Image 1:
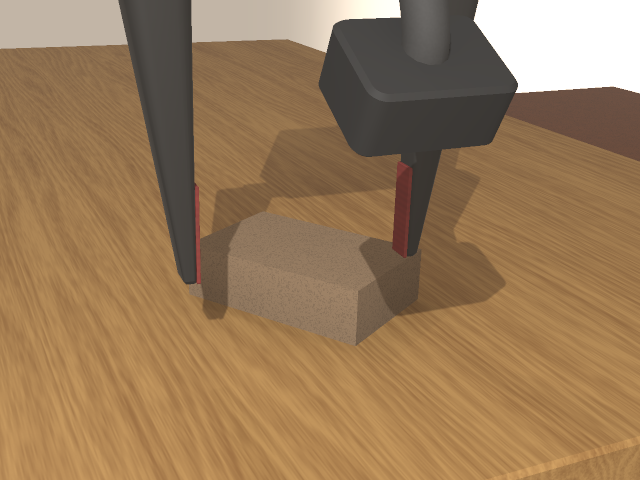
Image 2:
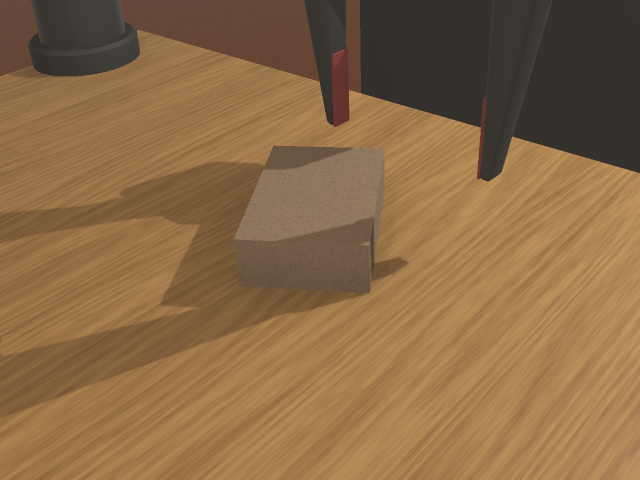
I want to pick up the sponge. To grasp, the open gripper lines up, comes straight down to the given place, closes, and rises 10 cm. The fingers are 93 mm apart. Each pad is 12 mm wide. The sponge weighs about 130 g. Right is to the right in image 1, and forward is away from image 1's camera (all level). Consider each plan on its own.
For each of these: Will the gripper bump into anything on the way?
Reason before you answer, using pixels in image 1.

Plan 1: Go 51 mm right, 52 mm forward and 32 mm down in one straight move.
Path of the gripper's tip: [301, 265] to [404, 286]
Height above the table: 39 mm to 7 mm
After 55 mm, a finger hits the sponge at [279, 268].
Answer: Yes

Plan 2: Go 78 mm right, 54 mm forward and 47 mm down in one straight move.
Path of the gripper's tip: [301, 265] to [454, 315]
Height above the table: 39 mm to -9 mm
After 59 mm, a finger hits the sponge at [297, 273].
Answer: Yes
